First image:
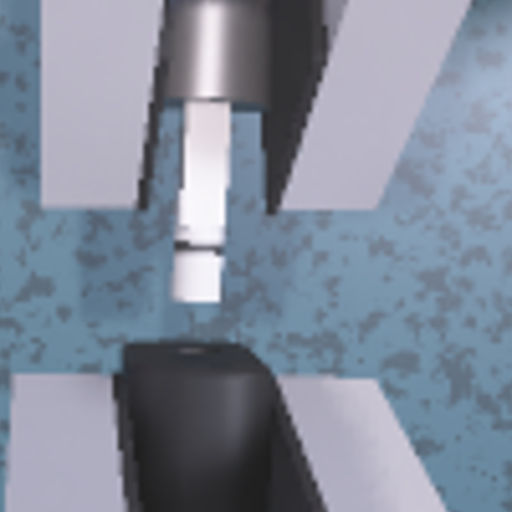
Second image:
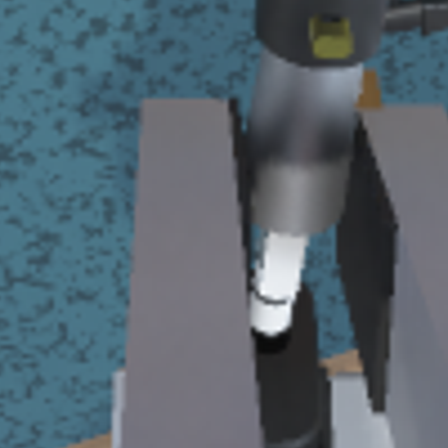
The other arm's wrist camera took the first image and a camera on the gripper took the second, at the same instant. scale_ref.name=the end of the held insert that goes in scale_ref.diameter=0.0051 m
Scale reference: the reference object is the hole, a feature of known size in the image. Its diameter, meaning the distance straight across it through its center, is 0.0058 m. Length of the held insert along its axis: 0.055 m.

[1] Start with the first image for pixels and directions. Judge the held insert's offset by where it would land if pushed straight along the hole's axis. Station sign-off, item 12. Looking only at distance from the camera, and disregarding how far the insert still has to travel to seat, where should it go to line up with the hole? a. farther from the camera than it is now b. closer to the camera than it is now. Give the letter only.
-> a
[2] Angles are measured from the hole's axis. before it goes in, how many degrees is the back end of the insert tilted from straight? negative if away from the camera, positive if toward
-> -5°
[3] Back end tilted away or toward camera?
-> away
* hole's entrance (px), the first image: (196, 350)
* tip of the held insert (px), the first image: (195, 301)
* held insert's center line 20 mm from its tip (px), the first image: (205, 114)
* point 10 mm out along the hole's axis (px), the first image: (197, 256)
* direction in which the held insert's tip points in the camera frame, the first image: [-0.06, 0.99, -0.09]
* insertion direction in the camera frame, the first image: [-0.01, 1.00, -0.01]
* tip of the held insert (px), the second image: (268, 317)
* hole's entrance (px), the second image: (267, 335)
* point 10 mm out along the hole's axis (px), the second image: (273, 286)
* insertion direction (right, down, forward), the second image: [-0.03, 0.79, 0.61]
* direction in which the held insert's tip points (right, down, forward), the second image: [-0.08, 0.84, 0.54]
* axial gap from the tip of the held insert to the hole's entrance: 5.2 mm
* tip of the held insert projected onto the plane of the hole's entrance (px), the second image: (265, 343)
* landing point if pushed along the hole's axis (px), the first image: (194, 351)
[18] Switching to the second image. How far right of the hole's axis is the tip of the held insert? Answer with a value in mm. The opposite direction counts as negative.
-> -0.1
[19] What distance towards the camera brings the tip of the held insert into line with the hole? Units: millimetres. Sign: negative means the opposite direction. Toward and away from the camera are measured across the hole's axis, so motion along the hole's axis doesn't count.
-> -1.2
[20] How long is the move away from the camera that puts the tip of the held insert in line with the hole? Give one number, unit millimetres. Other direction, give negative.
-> 1.2
